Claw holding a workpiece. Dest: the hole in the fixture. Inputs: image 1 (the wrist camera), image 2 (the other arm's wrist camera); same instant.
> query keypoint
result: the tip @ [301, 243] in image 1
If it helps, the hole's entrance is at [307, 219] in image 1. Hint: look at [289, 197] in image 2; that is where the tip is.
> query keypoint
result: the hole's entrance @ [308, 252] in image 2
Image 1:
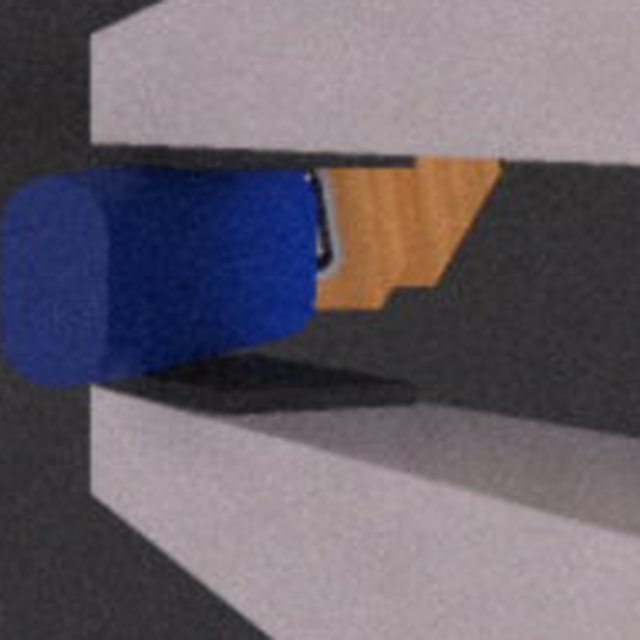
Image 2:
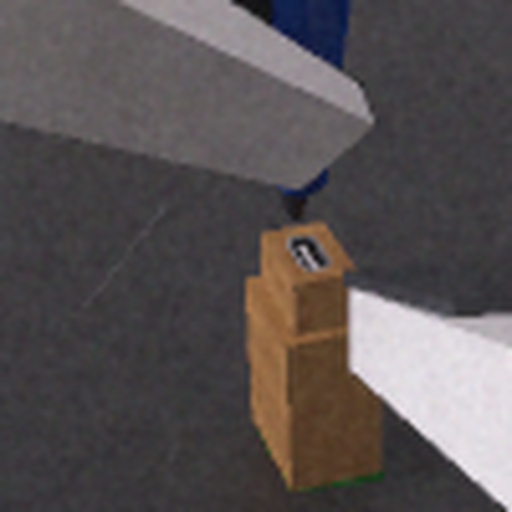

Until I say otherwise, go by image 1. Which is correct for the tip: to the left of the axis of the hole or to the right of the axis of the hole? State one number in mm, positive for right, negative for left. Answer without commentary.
+2.6

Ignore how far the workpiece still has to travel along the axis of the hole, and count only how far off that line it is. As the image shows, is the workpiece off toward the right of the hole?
Yes

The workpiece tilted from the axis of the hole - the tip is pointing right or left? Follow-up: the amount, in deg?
Right, 4 degrees

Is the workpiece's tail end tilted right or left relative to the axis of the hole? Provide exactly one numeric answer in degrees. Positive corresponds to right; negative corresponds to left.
-4

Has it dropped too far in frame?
No

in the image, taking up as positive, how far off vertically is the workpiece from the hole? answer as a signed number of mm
+3.3 mm

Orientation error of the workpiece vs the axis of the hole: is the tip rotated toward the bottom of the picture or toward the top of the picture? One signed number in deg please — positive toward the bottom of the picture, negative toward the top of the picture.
+21

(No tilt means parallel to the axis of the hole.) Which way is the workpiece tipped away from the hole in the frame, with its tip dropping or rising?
dropping
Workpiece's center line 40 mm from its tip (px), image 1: [82, 277]
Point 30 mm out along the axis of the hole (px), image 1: [180, 398]
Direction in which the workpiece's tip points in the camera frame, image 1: [0.42, 0.00, 0.91]
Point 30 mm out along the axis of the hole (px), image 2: [300, 54]
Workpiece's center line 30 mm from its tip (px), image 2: [307, 38]
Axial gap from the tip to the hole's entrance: 10.6 mm
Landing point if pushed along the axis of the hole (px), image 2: [292, 266]
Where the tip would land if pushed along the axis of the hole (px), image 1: [342, 186]

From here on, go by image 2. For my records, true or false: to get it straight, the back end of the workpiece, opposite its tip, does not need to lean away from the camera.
False

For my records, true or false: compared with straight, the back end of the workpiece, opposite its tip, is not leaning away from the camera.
True
